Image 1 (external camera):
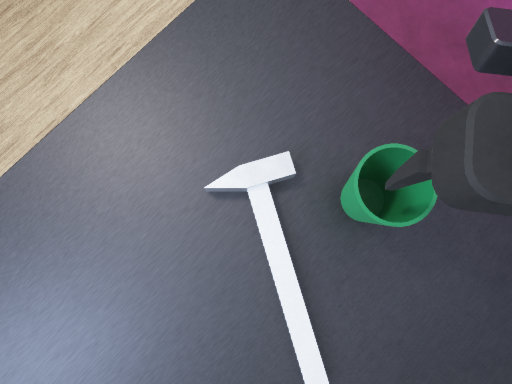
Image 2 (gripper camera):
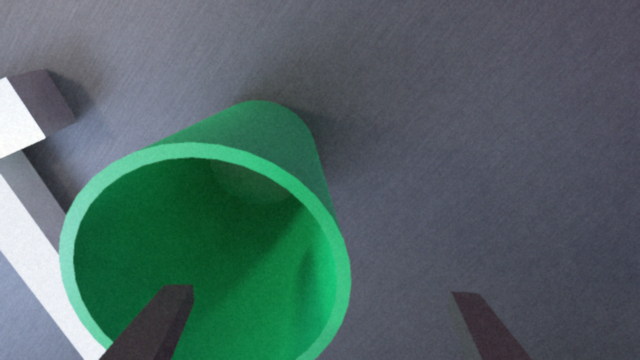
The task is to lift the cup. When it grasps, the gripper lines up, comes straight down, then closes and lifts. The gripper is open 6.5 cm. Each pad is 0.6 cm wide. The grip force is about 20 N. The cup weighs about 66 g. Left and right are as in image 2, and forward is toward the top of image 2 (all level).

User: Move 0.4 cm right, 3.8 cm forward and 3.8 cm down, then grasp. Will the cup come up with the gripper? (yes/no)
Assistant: no
